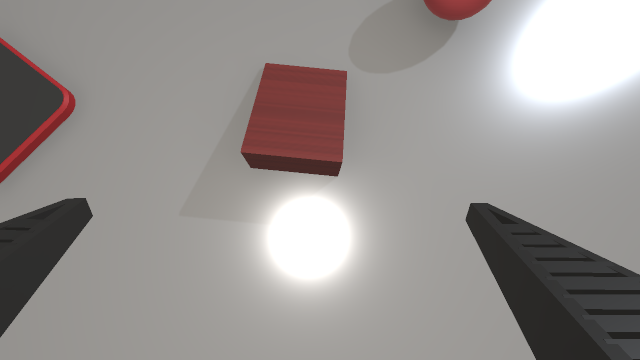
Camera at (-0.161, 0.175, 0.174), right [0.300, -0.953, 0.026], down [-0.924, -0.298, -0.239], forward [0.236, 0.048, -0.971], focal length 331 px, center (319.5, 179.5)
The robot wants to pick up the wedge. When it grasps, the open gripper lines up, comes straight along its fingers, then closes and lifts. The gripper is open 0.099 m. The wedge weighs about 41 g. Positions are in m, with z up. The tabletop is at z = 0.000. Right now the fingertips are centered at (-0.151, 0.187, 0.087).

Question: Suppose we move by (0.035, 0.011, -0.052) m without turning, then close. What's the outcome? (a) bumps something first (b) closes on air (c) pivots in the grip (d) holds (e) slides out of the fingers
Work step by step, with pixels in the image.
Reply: Open fingertips: (180, 142) and (404, 146)
Their height above the table: 0.035 m
Way in: clear.
Between the pads: nothing. They close 0.012 m short of it.
Answer: b
